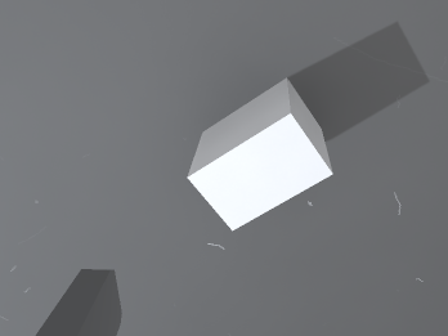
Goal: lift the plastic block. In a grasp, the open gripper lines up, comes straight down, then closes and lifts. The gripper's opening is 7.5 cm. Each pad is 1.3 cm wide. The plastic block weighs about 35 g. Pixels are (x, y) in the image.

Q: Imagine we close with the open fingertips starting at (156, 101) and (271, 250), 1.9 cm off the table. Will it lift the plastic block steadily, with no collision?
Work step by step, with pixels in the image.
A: Way in: clear.
The fingers overlap it by 1.9 cm from their tips.
Width at the pads: 2.5 cm
Once gripped, the pads press on it head-on.
Weight: about 35 g
Center of mass: (260, 150), 1.9 cm horizontally from the middle of where it's gripped
The pads can hold that.
Answer: Yes
